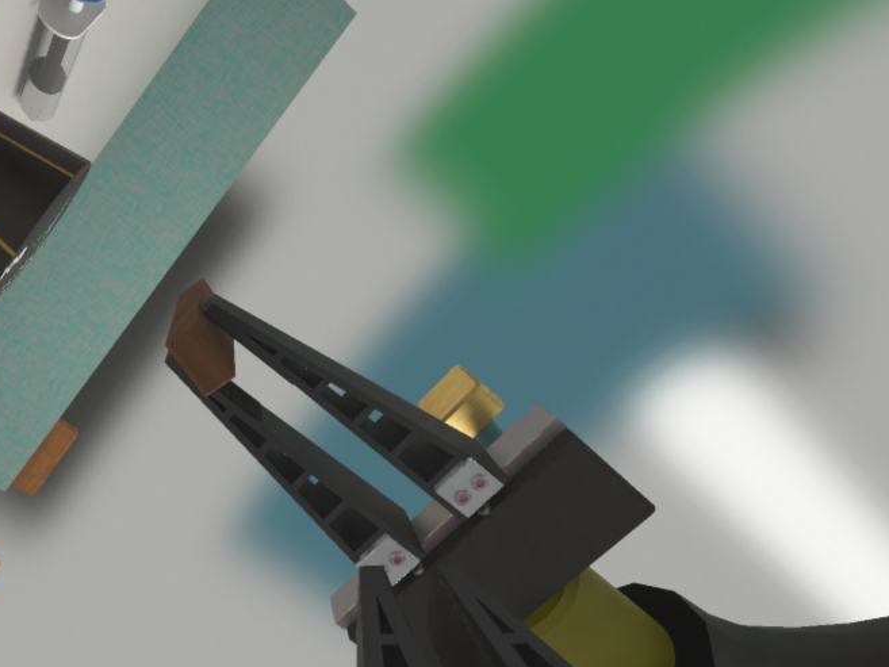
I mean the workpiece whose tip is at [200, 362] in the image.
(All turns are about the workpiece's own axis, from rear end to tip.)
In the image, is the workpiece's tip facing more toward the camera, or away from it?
toward
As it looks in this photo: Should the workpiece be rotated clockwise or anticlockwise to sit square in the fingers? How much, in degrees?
anticlockwise, 16°
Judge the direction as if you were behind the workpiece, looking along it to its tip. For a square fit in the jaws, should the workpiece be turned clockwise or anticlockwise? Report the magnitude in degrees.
clockwise, 16°
